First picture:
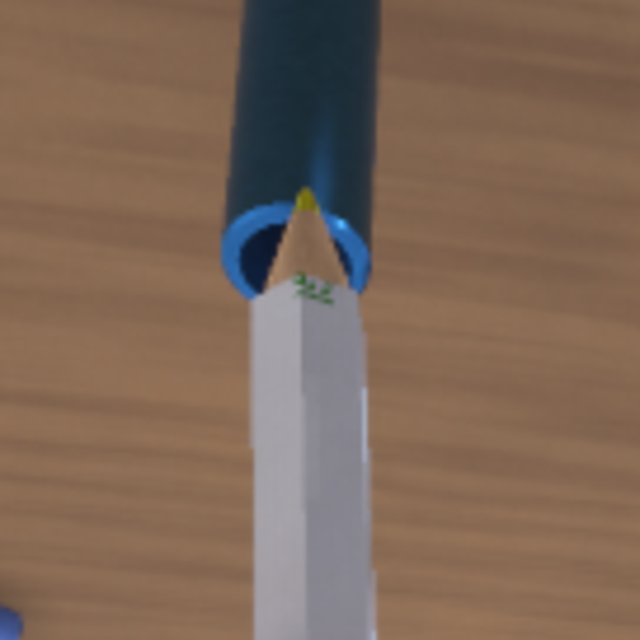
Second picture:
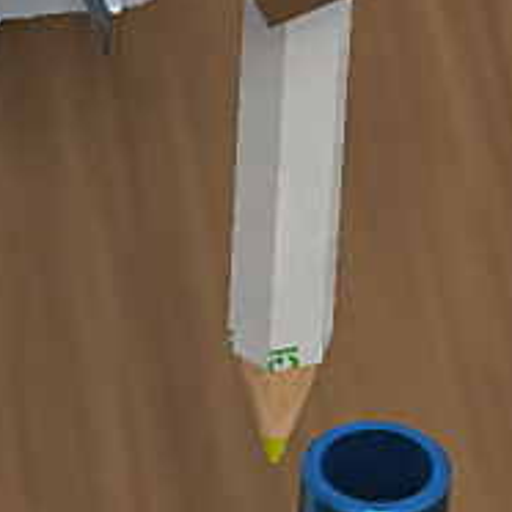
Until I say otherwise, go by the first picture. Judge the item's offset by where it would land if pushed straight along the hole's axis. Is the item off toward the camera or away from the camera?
toward the camera
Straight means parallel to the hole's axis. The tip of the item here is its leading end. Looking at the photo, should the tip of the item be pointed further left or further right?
It should be pointed further right.
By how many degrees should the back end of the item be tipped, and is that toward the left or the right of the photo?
3.8°, toward the left.
